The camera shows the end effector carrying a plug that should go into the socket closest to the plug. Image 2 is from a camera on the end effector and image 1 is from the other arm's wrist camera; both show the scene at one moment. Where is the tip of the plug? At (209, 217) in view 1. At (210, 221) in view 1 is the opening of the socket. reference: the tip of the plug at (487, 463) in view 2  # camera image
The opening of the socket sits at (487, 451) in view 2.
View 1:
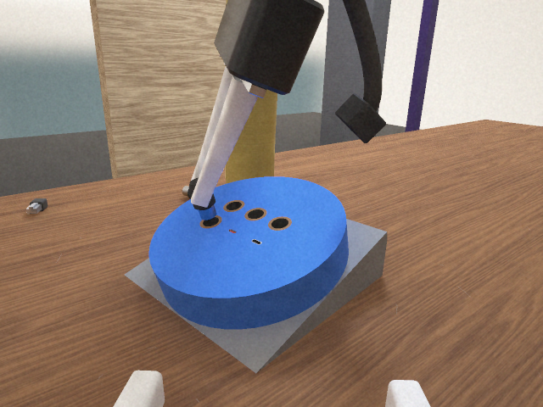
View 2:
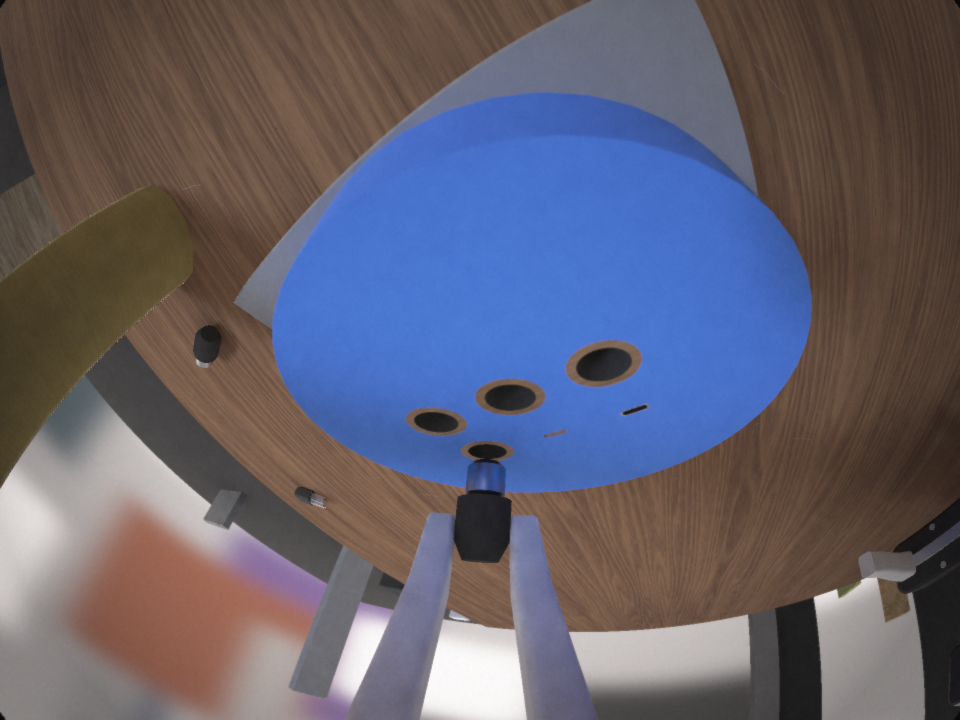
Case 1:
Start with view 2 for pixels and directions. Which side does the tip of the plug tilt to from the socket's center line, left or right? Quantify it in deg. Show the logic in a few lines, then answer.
Tip at (487, 463)
30 mm back along its center line: (481, 544)
If it were straight, that would be at (484, 544)
The difference has a component of 3.2 px left
At about 2.99 px/mm, that's 3.2 / 2.99 = 1.1 mm
Its back end leans asin(1.1 / 30) = 2° that way, so its tip points right
Final answer: Right, 2°
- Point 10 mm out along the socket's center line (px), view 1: (208, 212)
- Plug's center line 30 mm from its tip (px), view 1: (199, 187)
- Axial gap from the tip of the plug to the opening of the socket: 4.5 mm
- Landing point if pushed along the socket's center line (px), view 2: (487, 452)
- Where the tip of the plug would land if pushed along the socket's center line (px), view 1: (210, 221)
